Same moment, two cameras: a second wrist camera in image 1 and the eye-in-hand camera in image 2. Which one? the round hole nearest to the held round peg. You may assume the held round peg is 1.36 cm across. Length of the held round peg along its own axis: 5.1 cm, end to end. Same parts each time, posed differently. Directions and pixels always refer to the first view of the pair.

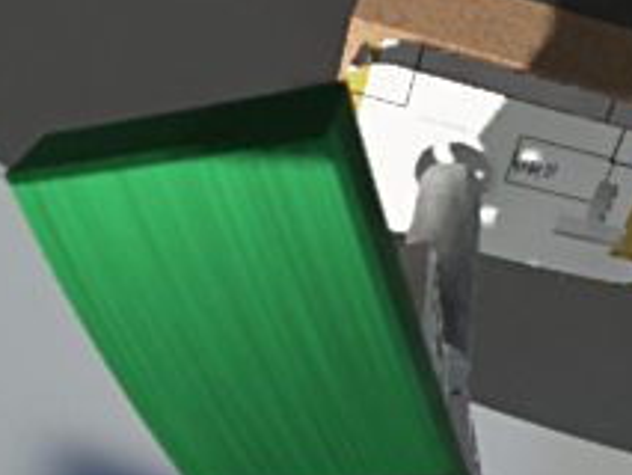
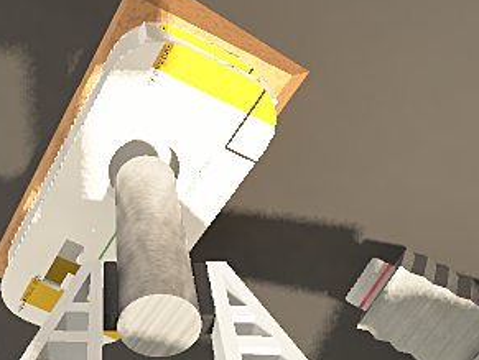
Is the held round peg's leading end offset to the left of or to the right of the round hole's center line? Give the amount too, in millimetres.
0.0 mm
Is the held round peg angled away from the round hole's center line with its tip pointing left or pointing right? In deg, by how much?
0.0 degrees
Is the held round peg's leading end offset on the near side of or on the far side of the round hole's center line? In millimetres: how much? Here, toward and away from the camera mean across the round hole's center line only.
0.0 mm
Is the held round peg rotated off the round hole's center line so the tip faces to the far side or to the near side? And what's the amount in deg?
0.0 degrees
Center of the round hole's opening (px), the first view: (452,176)
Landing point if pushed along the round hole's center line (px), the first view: (452,176)

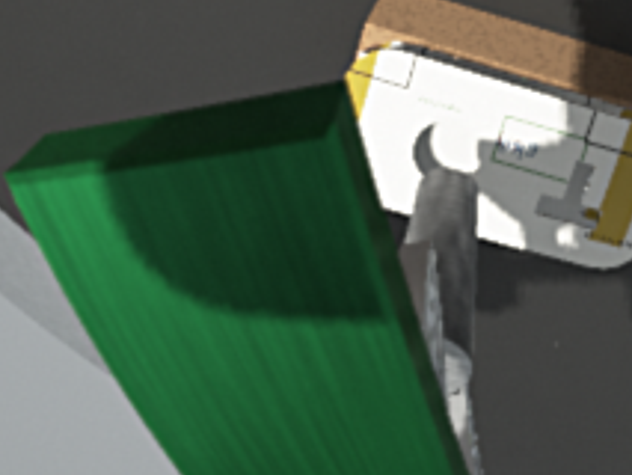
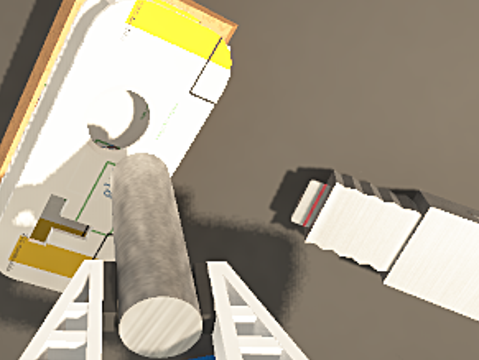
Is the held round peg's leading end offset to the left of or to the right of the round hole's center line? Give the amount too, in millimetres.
Right, 3.4 mm
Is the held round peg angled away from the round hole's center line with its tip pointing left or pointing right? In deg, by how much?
Left, 5.8 degrees
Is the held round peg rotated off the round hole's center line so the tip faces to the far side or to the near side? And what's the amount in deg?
Near side, 9.8 degrees
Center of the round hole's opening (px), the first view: (445,154)
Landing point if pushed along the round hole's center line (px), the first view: (458,158)

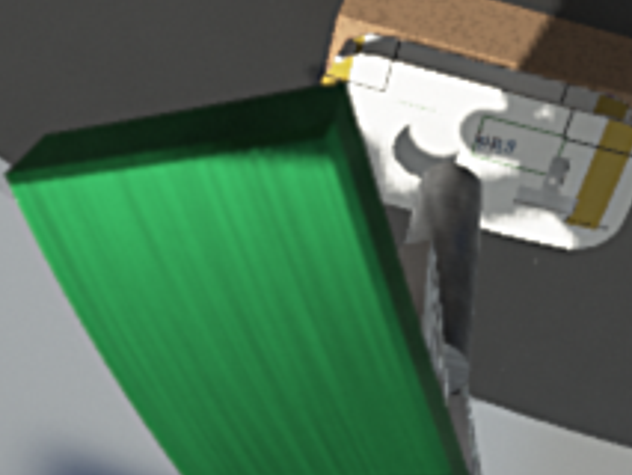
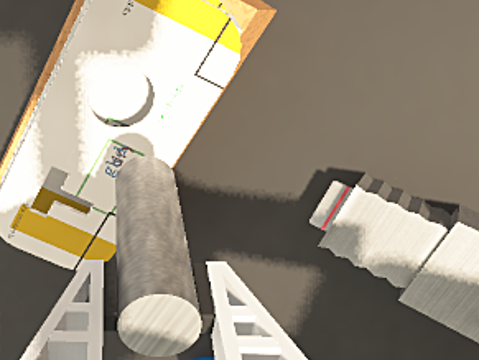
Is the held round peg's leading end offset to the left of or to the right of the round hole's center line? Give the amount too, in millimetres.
Right, 6.9 mm
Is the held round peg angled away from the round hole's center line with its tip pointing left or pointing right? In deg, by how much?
Right, 1.1 degrees
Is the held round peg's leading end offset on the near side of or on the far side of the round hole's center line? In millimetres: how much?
Near side, 7.9 mm
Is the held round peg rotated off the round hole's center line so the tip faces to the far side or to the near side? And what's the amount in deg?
Near side, 0.4 degrees
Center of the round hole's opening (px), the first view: (425,151)
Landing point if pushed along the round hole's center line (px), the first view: (456,128)

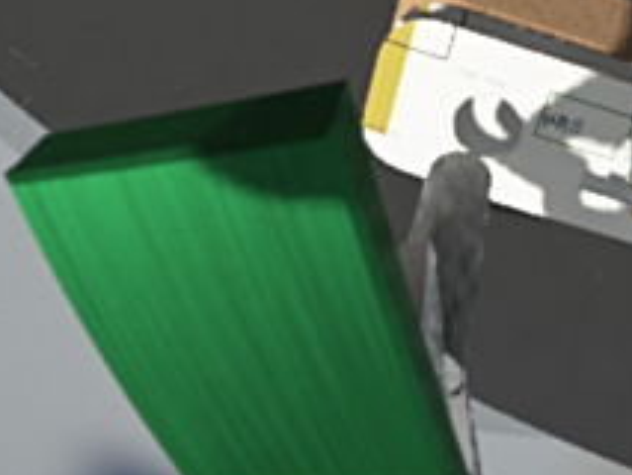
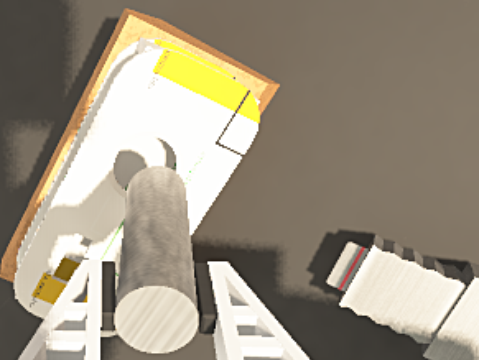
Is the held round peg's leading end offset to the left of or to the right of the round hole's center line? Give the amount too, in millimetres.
Left, 1.9 mm
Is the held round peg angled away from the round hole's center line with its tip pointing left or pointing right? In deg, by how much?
Left, 4.8 degrees
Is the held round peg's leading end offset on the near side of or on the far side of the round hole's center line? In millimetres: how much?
Far side, 1.5 mm
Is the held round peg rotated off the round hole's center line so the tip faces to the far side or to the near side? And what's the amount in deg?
Near side, 6.4 degrees
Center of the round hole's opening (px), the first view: (486,128)
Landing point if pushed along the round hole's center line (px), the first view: (477,131)
